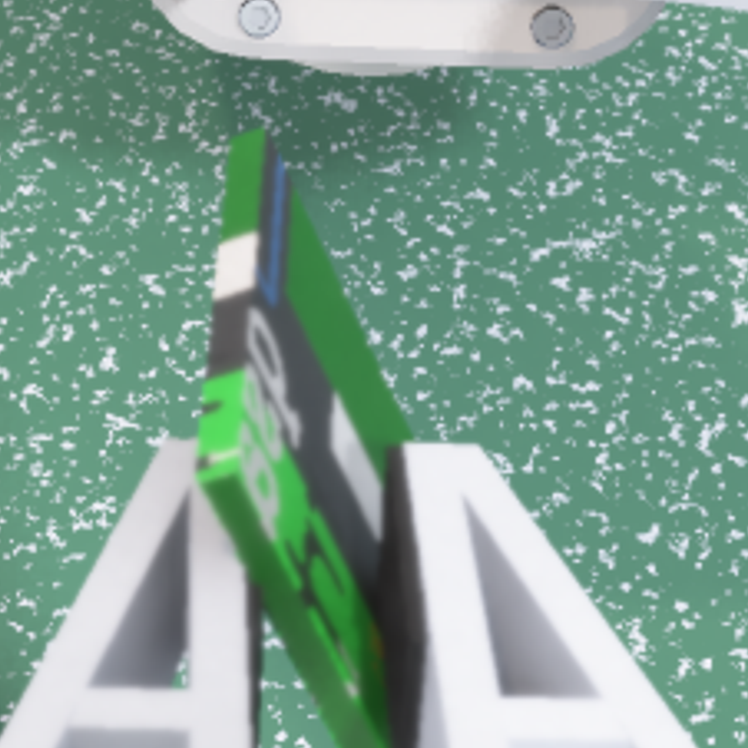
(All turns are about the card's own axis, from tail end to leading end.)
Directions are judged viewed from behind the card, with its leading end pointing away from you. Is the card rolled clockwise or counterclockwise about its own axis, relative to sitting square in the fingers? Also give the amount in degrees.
25.0° counterclockwise

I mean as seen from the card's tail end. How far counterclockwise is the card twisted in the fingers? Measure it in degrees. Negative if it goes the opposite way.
25.0

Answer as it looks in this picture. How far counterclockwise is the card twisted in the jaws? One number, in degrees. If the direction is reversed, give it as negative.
25.0

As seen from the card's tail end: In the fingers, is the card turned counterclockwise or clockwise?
Counterclockwise
